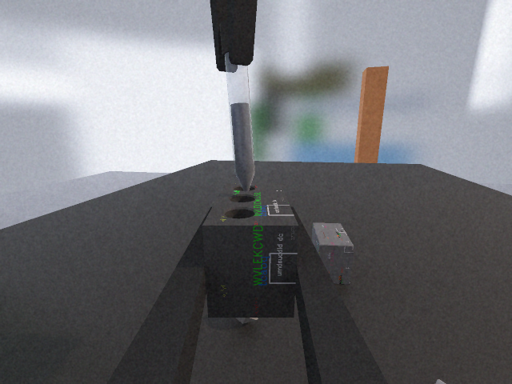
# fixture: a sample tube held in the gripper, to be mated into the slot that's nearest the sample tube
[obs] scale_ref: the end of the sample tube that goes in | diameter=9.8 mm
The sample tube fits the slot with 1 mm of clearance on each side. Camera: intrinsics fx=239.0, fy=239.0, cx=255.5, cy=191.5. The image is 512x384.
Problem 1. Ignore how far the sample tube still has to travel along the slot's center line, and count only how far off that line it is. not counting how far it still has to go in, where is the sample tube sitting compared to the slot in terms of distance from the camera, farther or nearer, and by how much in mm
farther, 4.2 mm
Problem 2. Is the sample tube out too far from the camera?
Yes
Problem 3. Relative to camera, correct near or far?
Near
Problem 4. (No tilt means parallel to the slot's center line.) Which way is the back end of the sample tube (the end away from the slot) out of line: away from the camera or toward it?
Away from the camera
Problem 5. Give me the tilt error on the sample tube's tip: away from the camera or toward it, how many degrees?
Toward the camera, 5°
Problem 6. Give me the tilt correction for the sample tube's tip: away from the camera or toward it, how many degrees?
Away from the camera, 5°
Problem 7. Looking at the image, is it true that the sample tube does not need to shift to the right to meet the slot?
Yes
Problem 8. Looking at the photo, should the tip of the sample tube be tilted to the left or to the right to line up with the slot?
To the left.
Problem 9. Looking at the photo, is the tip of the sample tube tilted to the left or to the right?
To the right.
